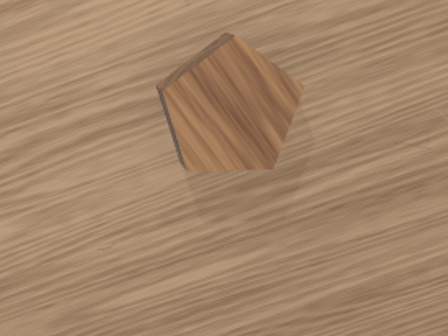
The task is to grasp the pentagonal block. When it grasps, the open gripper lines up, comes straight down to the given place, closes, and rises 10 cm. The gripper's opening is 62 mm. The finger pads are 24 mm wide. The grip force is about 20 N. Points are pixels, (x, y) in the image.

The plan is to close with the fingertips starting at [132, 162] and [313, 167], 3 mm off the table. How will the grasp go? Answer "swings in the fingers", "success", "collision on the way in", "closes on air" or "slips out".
success
